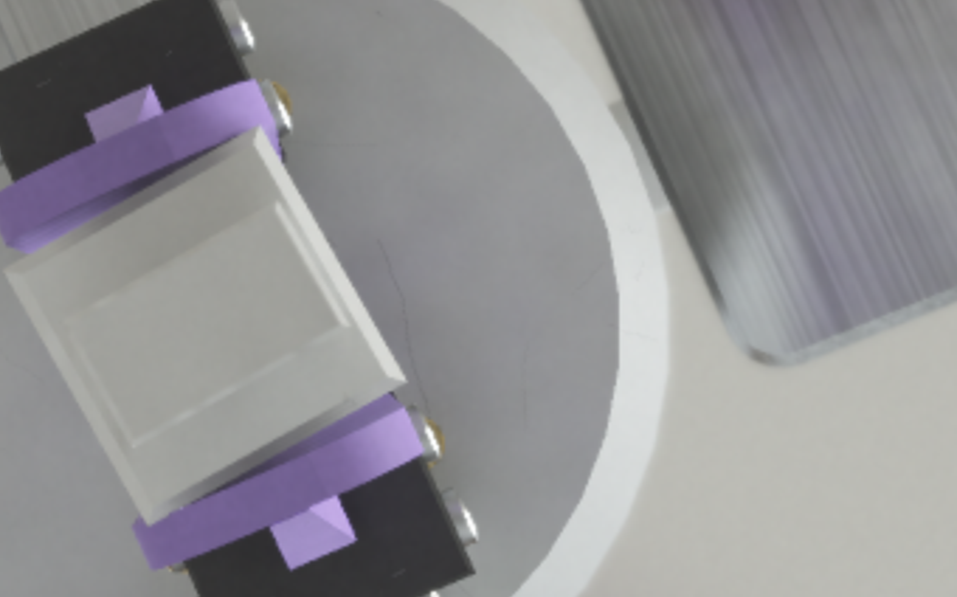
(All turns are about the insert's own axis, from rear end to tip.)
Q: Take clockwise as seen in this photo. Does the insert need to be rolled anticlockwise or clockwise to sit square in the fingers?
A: clockwise

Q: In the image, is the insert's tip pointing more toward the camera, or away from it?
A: toward
